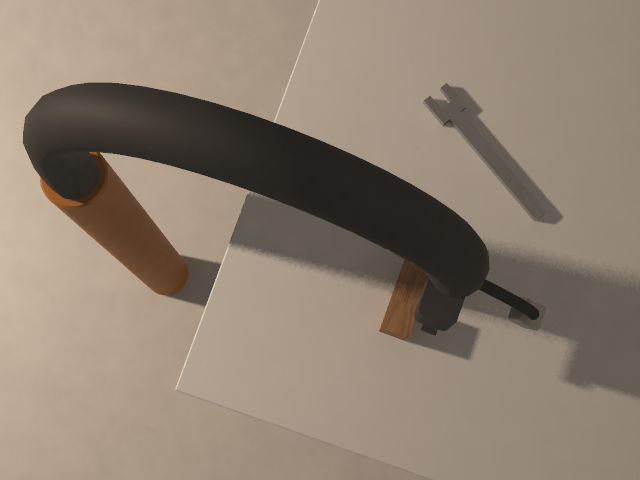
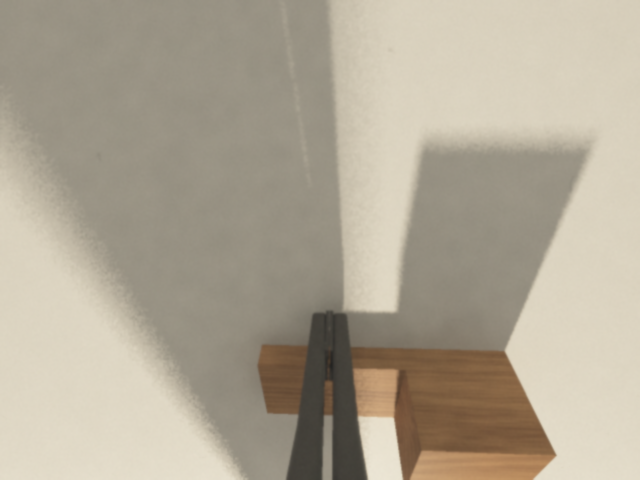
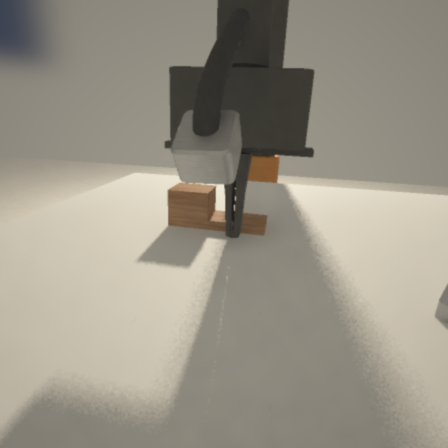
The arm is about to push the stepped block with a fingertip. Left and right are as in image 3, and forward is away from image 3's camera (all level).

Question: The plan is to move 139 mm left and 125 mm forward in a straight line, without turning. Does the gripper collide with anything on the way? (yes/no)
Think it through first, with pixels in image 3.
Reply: Path of the gripper's tip: (233, 234) to (123, 195)
Height above the table: 4 mm to 4 mm
After 18 mm, a finger hits the stepped block at (218, 221).
Answer: yes
